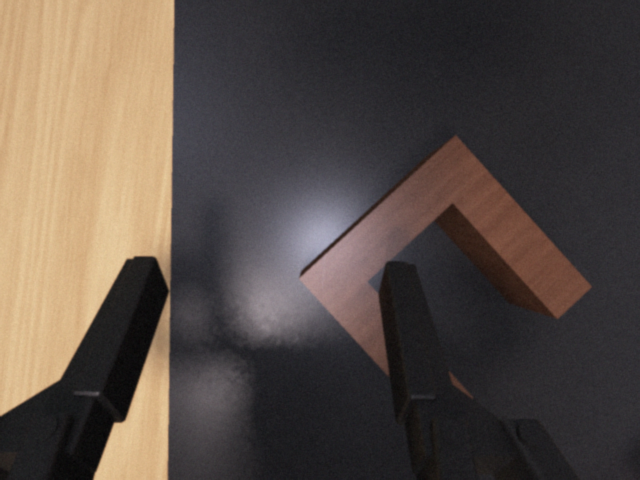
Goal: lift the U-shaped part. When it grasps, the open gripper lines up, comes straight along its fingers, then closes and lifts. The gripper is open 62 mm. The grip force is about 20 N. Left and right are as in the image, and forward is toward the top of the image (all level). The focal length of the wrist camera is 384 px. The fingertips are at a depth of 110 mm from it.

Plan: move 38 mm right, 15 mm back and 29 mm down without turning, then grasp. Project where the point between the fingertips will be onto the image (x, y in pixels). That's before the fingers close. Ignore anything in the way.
[385, 309]

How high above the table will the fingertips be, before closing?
23 mm

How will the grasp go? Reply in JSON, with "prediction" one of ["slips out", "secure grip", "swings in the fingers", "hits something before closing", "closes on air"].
{"prediction": "secure grip"}

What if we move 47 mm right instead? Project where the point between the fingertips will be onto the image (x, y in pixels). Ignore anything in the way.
[436, 275]

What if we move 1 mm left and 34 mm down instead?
[278, 267]
